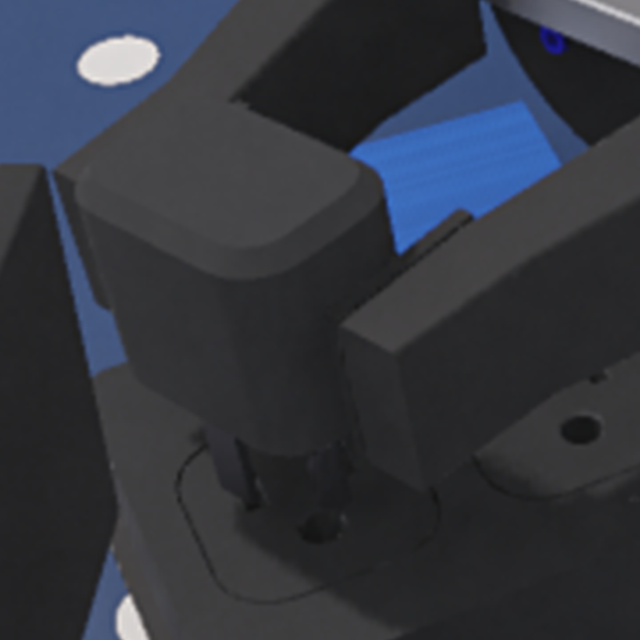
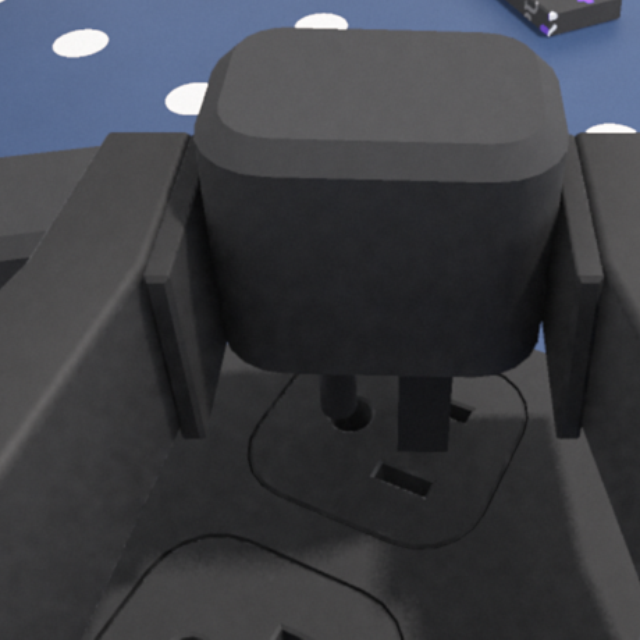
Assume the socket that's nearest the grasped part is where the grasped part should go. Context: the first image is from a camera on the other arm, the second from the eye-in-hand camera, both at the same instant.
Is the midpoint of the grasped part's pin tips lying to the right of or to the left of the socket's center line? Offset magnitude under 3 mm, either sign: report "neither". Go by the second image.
neither

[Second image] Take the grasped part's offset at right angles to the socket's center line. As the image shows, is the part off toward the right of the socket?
No

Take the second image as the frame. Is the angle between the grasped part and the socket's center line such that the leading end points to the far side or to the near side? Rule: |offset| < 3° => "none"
none

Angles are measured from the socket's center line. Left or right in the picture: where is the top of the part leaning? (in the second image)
Right

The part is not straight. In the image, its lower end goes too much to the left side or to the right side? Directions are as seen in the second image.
left

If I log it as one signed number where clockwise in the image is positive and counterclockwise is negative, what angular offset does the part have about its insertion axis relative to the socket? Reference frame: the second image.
-25°

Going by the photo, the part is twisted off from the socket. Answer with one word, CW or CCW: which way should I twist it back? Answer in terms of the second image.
CW

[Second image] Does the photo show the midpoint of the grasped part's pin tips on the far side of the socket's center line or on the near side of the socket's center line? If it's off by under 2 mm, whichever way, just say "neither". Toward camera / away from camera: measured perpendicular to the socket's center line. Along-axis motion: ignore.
neither
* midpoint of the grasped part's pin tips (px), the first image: (303, 483)
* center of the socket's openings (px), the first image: (307, 496)
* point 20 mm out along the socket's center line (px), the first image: (280, 387)
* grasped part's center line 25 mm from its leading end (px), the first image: (266, 337)
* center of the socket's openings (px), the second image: (390, 428)
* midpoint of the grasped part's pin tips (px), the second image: (383, 408)
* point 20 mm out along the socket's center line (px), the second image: (384, 322)
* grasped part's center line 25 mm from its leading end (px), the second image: (383, 269)
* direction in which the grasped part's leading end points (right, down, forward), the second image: [-0.03, 0.76, 0.65]
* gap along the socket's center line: 4 mm
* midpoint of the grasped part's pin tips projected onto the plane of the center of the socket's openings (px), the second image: (384, 424)
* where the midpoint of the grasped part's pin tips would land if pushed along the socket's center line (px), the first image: (308, 501)

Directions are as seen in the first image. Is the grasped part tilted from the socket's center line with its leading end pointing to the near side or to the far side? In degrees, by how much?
2° to the near side

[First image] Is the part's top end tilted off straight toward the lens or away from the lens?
Away from the lens, 2 degrees.
